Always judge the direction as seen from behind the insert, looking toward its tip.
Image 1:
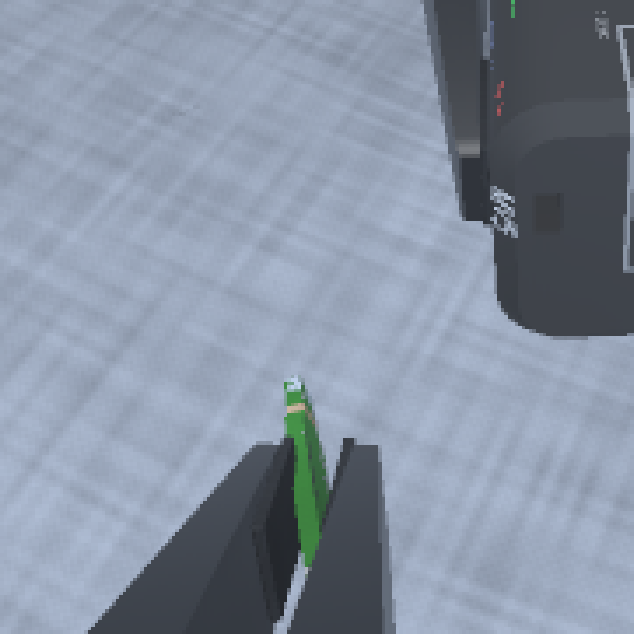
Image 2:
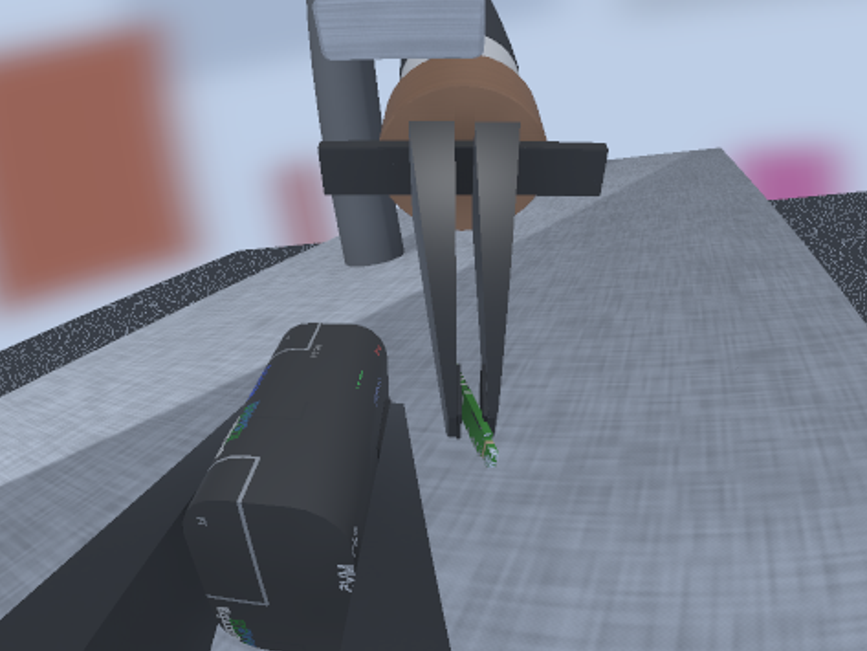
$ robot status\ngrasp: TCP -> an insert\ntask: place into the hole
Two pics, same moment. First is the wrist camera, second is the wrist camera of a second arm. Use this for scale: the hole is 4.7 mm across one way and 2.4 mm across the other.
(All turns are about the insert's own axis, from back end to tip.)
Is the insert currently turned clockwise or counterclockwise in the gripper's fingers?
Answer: counterclockwise
